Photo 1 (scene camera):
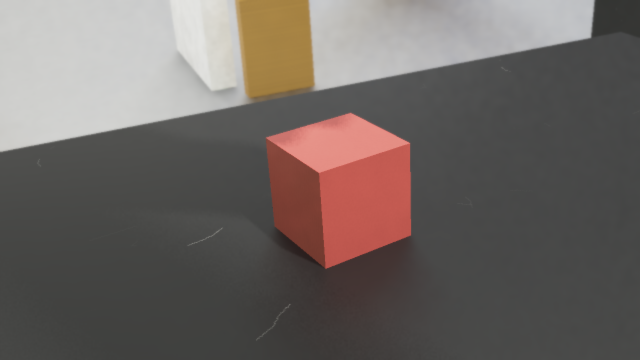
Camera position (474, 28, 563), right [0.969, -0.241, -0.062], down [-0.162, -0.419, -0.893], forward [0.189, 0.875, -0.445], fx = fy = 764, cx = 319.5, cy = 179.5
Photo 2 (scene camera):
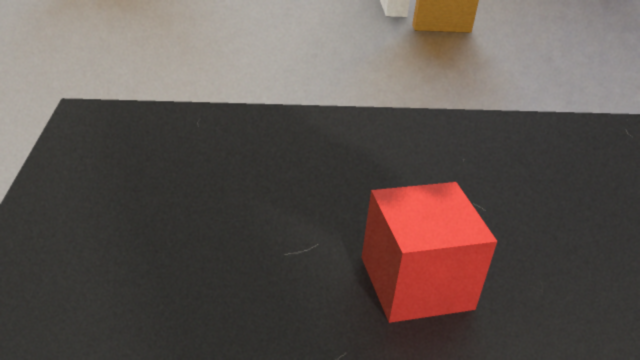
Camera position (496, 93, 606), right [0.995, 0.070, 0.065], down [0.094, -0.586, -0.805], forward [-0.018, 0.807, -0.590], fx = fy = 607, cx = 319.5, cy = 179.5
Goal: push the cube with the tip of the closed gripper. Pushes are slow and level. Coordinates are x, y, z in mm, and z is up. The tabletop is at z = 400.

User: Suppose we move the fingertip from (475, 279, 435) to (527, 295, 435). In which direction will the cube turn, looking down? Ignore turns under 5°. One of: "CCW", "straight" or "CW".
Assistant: straight
